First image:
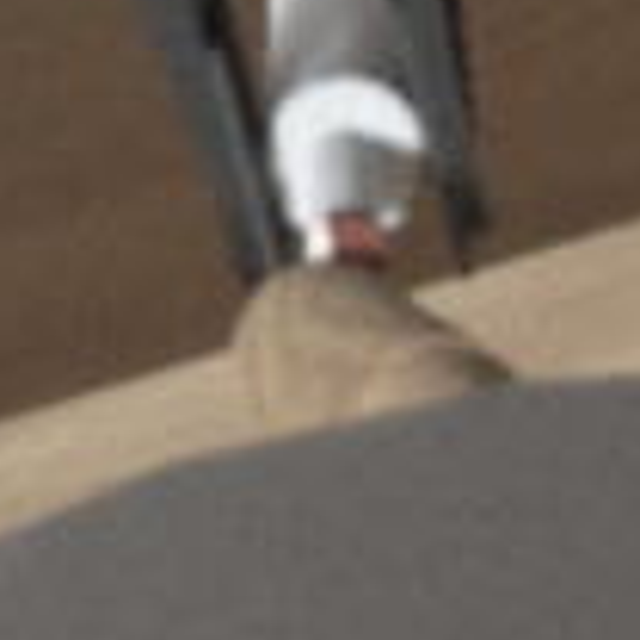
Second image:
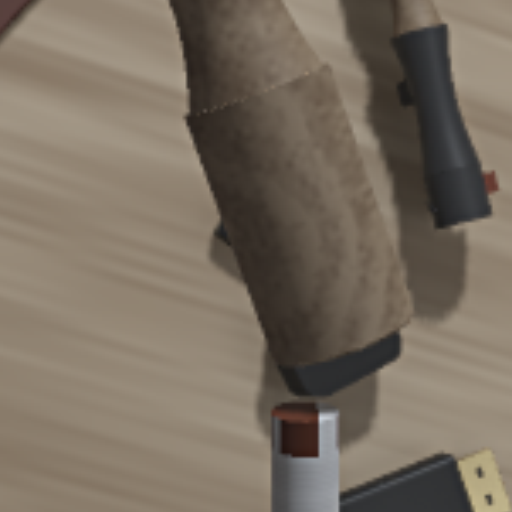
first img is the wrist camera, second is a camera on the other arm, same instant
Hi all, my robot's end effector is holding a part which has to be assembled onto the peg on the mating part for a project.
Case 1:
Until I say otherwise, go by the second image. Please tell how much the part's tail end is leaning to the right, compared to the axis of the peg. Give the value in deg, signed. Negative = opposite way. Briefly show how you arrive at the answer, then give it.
Leading end at [344, 338]
20 mm back along its center line: [261, 103]
If it were straight, that would be at [347, 90]
The difference has a component of 86.5 px to the left
At about 12.76 px/mm, that's 86.5 / 12.76 = 6.8 mm
Its tail end leans asin(6.8 / 20) = 20° that way, so its leading end points to the right
Answer: -20

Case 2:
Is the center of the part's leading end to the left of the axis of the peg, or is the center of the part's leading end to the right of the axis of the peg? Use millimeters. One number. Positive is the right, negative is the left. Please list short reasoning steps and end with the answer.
Leading end at [344, 338], peg at [305, 411]
Gap along the axis ≈ 4.8 mm
Pushed straight on, it lands at [344, 395]
Its miss has a component of 38.8 px to the right
Scale that way ≈ 12.36 px/mm
Offset = 38.8 / 12.36 = 3.1 mm
Answer: 3.1

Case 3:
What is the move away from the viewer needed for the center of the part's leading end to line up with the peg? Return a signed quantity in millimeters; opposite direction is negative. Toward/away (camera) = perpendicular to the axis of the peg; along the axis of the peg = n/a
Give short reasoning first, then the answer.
The second image: leading end at [344, 338], peg at [305, 411]
The first image: leading end at [317, 346], peg at [348, 256]
Let g be the gap along the axis, d the offset away from the second image's camera, and s the offset to the right in the second image
s ≈ 3.1 mm
In the second image it looks 5.9 mm out along the axis: 0.95 g + 0.31 d = 5.9
In the first image it looks 5.9 mm out along the axis: 0.27 g + 0.95 d + 0.18 s = 5.9
Solving: g = 4.8 mm, d = 4.3 mm
Answer: -4.3

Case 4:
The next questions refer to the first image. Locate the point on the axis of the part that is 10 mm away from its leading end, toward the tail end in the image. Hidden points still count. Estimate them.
[370, 385]

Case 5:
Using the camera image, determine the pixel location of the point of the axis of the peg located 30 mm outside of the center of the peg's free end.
[353, 396]

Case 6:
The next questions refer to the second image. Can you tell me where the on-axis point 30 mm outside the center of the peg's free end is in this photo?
[307, 26]

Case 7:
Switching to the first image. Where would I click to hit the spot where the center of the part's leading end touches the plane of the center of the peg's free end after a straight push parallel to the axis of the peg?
[317, 325]
